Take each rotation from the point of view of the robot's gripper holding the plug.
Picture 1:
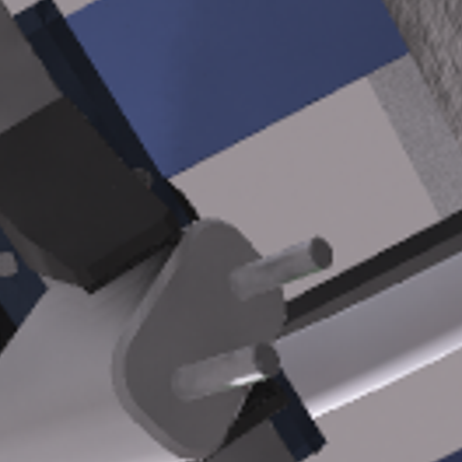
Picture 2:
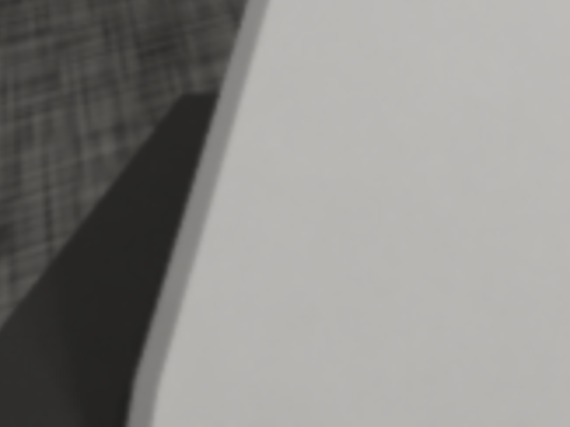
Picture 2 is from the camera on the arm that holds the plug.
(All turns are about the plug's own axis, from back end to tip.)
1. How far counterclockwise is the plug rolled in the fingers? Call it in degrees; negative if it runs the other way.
-14.9
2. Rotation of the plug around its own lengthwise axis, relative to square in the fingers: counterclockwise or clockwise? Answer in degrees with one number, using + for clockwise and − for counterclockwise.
14.9
